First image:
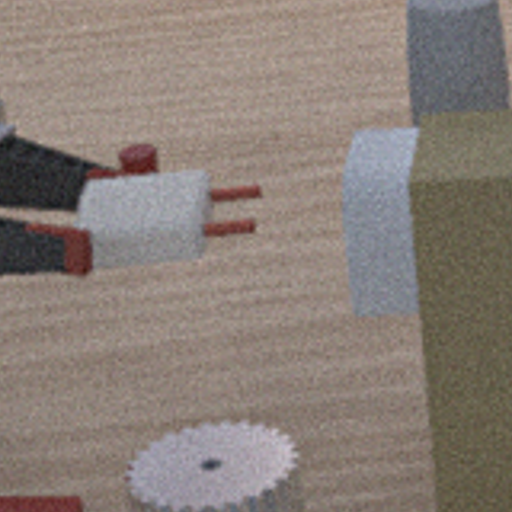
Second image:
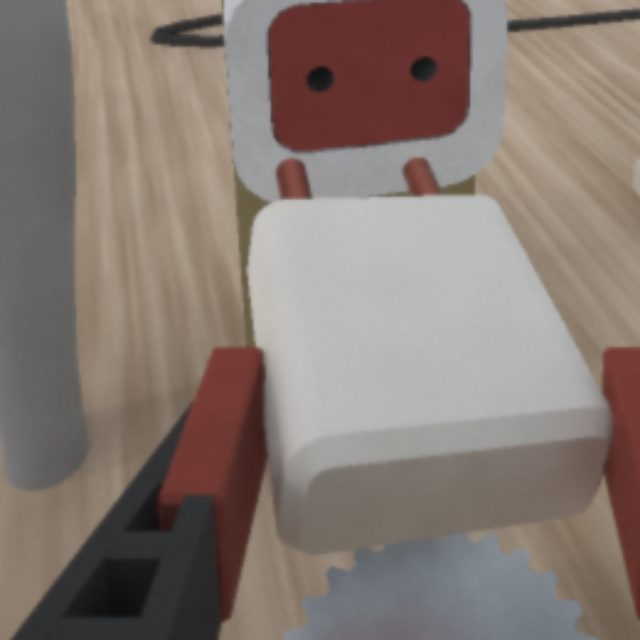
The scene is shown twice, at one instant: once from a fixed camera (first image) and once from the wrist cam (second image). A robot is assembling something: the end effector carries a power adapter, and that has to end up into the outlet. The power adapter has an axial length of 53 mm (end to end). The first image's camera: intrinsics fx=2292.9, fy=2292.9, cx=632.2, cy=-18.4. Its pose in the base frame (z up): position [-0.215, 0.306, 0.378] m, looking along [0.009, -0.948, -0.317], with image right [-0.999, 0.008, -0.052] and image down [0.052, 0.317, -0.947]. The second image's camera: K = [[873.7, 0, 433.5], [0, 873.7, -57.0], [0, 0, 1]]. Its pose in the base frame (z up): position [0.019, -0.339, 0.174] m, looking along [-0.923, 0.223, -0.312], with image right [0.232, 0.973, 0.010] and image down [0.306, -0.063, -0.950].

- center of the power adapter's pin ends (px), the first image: (258, 208)
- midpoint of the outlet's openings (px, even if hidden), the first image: (355, 214)
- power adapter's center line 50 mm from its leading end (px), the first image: (91, 225)
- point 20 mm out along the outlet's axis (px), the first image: (287, 217)
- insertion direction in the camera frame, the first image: [1.00, -0.05, -0.01]
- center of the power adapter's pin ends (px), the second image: (354, 168)
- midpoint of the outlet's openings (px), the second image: (372, 74)
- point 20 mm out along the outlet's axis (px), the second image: (393, 129)
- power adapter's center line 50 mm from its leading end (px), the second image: (450, 463)
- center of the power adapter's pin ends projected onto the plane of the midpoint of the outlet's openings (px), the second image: (329, 78)
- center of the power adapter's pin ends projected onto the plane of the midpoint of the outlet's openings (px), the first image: (358, 203)
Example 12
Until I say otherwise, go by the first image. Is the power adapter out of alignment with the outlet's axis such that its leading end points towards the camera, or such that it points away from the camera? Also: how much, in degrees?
away, 1 degree
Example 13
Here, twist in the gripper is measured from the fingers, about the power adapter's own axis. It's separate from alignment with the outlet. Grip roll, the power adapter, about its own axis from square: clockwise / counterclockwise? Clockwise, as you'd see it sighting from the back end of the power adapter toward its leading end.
clockwise
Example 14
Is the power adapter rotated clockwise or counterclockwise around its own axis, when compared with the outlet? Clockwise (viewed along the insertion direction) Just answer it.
clockwise
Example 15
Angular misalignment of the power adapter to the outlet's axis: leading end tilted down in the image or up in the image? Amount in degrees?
up, 3 degrees
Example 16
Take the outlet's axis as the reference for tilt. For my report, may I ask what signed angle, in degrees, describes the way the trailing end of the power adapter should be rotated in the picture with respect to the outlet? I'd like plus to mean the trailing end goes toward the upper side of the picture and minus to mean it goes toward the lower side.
+3°
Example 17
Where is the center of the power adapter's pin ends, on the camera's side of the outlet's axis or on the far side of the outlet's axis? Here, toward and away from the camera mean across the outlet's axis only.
far side
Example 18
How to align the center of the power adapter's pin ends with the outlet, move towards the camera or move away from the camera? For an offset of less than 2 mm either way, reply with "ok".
towards
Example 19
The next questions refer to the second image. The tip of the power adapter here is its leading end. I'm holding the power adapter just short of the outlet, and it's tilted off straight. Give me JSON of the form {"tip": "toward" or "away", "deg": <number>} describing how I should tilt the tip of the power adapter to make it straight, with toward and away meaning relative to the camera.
{"tip": "away", "deg": 3}
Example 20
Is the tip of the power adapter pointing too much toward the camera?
Yes
